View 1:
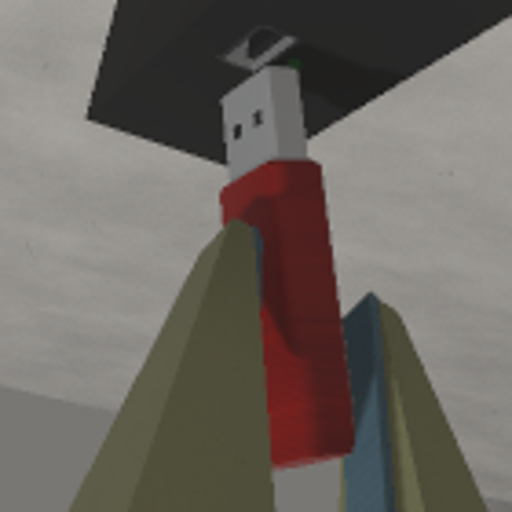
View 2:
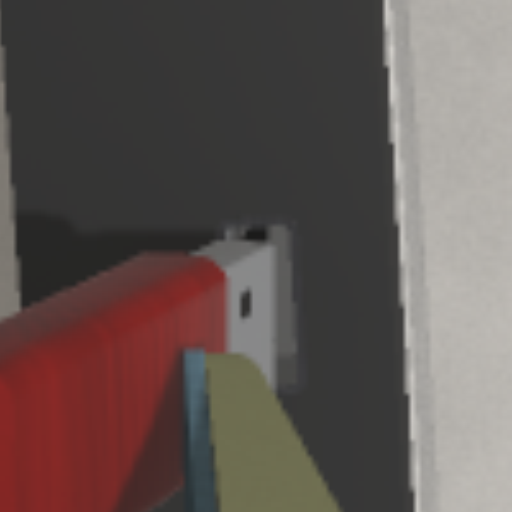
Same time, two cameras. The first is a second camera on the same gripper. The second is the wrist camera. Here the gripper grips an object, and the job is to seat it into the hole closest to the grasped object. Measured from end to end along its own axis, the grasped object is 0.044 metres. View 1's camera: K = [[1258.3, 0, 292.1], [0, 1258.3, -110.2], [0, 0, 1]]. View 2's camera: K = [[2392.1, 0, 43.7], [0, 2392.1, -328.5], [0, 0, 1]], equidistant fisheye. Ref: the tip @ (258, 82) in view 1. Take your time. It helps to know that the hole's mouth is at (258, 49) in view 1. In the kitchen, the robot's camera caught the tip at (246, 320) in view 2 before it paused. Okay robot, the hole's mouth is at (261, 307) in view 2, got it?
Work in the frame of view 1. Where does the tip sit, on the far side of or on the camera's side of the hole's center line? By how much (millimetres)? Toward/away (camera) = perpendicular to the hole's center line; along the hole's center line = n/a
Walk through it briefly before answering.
Tip at (258, 82), hole at (258, 49)
Gap along the axis ≈ 4.5 mm
Pushed straight in, it lands at (264, 51)
Its miss has a component of 0.5 px away from the camera
Scale that way ≈ 3.41 px/mm
Offset = 0.5 / 3.41 = 0.1 mm
Answer: far side, 0.1 mm

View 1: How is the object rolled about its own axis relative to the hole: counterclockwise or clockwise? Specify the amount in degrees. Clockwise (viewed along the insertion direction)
clockwise, 4 deg

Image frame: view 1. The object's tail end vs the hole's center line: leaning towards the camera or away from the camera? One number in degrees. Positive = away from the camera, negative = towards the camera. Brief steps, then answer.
If it were straight, the object would be seen about 66° from end-on
It's seen about 71° from end-on
Its tail end leans 71 - 66 = 5° away from the camera, so its tip points towards the camera
Answer: 5

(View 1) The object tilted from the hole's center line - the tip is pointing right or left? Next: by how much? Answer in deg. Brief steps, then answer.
Tip at (258, 82)
30 mm back along its center line: (286, 329)
If it were straight, that would be at (213, 322)
The difference has a component of 73.5 px right
At about 8.73 px/mm, that's 73.5 / 8.73 = 8.4 mm
Its tail end leans asin(8.4 / 30) = 16° that way, so its tip points left
Answer: left, 16 deg

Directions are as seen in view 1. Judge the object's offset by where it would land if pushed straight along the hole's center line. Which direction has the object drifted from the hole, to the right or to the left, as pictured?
It has drifted to the right.
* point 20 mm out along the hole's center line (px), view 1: (230, 198)
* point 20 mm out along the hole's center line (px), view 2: (235, 360)
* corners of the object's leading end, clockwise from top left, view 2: (217, 238), (274, 242), (275, 400), (218, 395)
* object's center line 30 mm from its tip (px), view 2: (66, 424)
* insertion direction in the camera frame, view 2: [0.17, 0.08, 0.98]
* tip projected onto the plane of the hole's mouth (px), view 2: (251, 309)
